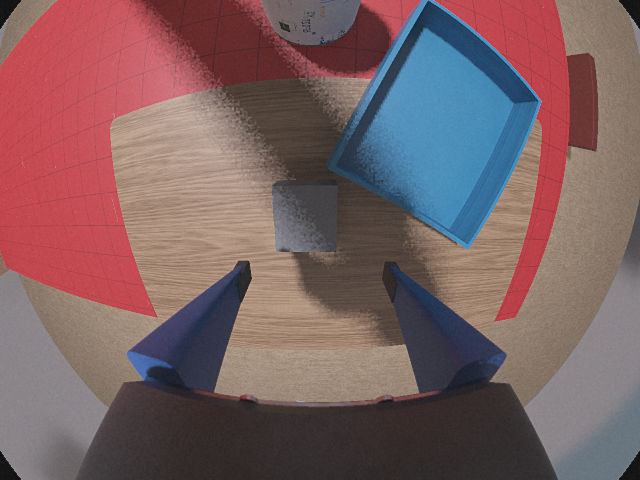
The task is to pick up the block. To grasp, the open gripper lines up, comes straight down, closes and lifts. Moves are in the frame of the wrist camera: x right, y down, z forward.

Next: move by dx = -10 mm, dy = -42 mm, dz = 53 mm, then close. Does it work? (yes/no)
yes

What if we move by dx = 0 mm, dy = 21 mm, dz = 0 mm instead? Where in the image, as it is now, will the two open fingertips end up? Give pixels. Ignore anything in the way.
(252, 304) and (381, 305)

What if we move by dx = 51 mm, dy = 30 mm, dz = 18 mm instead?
(334, 311) and (440, 305)
